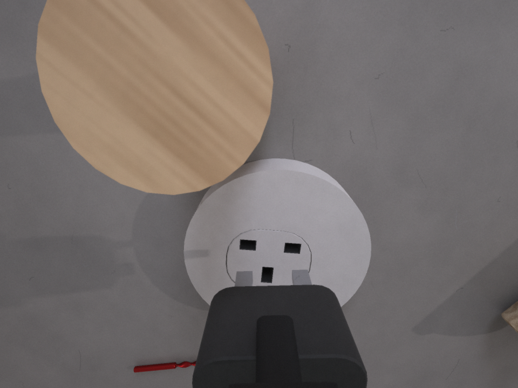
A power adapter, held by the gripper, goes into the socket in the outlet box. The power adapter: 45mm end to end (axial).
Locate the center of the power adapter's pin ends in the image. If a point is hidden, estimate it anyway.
[272, 293]
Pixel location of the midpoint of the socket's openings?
[268, 262]
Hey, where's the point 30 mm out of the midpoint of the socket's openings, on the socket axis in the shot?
[270, 307]
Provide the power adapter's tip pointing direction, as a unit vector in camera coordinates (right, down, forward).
[0.00, -0.30, 0.95]
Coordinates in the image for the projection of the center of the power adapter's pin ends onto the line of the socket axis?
[269, 300]
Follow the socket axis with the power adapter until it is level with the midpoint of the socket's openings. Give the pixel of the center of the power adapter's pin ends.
[270, 257]
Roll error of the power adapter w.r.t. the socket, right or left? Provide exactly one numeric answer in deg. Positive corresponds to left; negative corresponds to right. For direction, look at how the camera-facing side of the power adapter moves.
+6
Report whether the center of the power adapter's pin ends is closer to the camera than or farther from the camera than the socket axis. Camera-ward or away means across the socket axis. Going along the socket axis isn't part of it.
Closer
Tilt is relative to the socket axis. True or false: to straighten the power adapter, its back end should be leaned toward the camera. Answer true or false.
false
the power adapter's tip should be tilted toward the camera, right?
yes
